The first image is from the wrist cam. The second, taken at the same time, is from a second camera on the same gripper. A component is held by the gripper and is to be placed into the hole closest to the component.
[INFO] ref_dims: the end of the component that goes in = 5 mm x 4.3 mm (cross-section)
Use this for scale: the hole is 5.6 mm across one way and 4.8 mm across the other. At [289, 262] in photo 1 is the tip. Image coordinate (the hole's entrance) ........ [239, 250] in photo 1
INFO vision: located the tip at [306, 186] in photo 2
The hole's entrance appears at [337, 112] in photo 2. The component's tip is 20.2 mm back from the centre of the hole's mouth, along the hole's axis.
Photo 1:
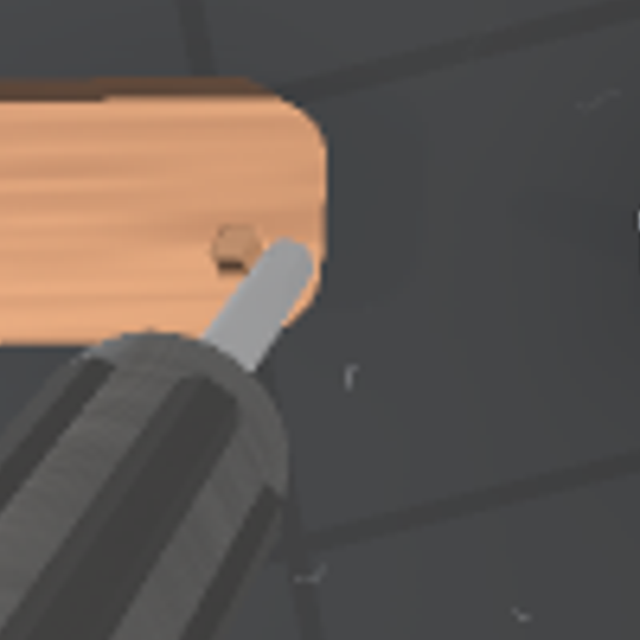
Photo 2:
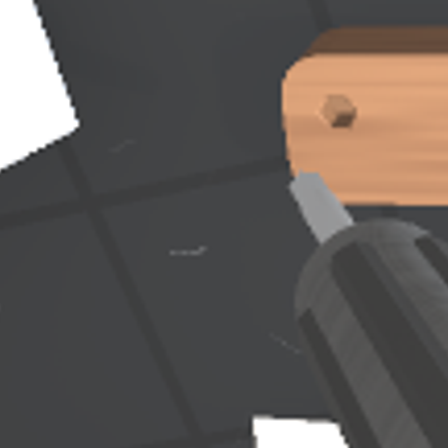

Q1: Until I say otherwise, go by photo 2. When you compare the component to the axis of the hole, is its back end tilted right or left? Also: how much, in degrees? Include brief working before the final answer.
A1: Tip at [306, 186]
50 mm back along its center line: [390, 315]
If it were straight, that would be at [184, 370]
The difference has a component of 197.3 px right
At about 9.2 px/mm, that's 197.3 / 9.2 = 21.4 mm
Its back end leans asin(21.4 / 50) = 25° that way, so its tip points left
=> 25 degrees right
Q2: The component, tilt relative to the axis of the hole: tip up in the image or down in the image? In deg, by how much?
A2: 5 degrees down
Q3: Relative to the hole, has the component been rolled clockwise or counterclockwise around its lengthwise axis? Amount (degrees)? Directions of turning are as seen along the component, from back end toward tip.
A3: Can't tell exactly from this view: probably between 16 degrees clockwise and 15 degrees counterclockwise. I'd look again from closer, or from another side.
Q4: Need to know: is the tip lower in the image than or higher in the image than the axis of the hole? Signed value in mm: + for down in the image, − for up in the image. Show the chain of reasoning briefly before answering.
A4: Tip at [306, 186], hole at [337, 112]
Gap along the axis ≈ 20.2 mm
Pushed straight in, it lands at [341, 134]
Its miss has a component of 21.9 px down in the image
Scale that way ≈ 6.15 px/mm
Offset = 21.9 / 6.15 = 3.6 mm
=> 3.6
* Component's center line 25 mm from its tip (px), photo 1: [224, 358]
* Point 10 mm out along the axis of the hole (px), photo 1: [263, 274]
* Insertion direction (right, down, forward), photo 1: [-0.06, -0.31, 0.95]
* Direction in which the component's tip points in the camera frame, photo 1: [0.37, -0.38, 0.85]
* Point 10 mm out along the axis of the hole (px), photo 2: [320, 136]
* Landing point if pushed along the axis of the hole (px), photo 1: [238, 215]
